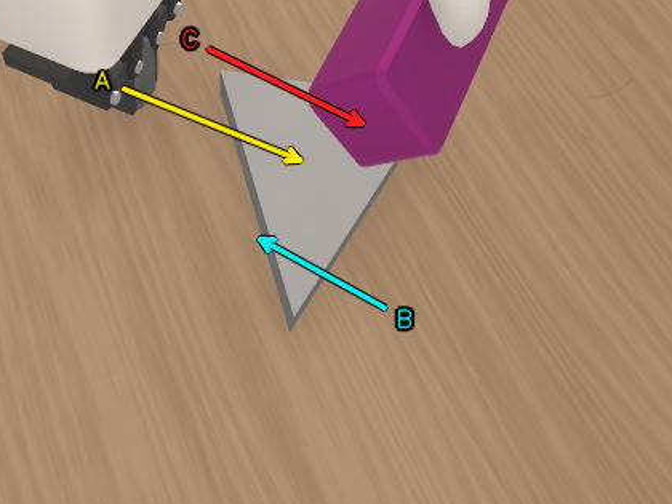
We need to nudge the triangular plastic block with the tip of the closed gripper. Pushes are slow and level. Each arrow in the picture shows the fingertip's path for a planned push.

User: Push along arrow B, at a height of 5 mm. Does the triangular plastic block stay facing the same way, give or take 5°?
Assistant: No
